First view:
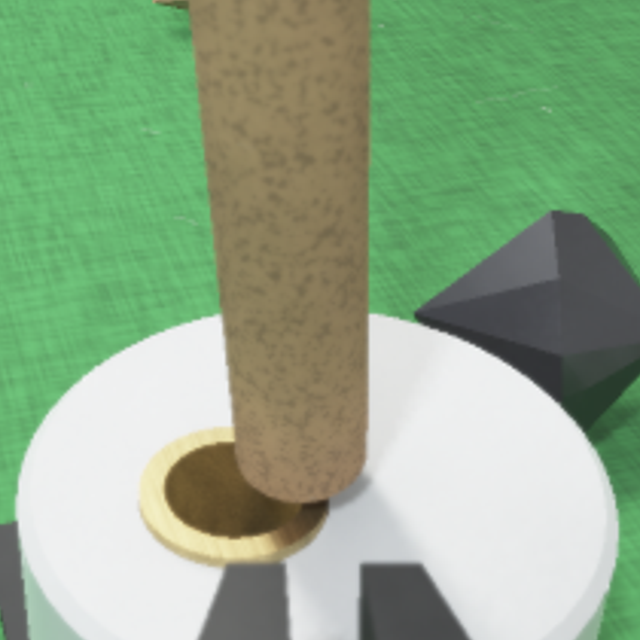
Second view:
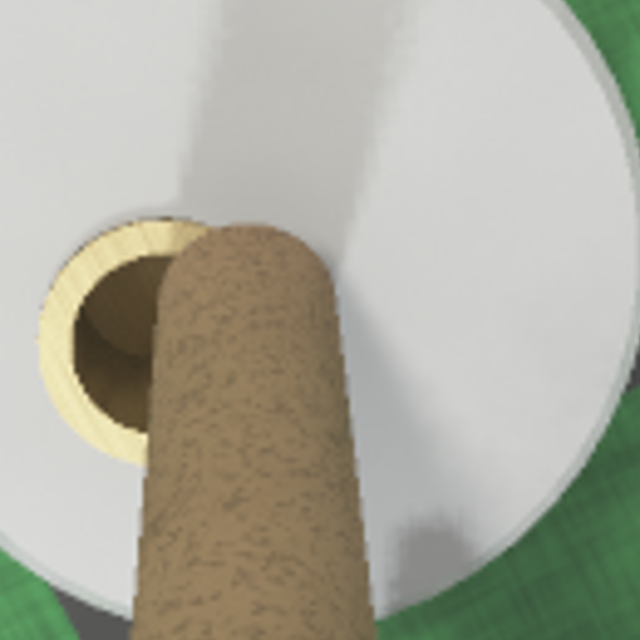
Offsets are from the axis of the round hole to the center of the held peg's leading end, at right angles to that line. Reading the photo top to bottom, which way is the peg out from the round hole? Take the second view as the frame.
Toward the top
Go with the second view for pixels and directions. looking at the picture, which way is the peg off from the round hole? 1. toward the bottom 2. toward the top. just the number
2
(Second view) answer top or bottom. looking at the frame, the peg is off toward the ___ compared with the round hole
top
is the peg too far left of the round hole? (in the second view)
no
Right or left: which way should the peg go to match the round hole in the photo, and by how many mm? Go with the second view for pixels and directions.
Left, 7.8 mm
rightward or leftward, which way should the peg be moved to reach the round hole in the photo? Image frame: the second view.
leftward
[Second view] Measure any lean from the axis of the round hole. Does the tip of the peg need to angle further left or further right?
Further left
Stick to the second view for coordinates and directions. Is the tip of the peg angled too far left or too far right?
Too far right
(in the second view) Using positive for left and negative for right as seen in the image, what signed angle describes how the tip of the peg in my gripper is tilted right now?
-3°
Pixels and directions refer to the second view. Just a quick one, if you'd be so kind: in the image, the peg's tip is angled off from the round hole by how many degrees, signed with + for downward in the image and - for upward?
-11°
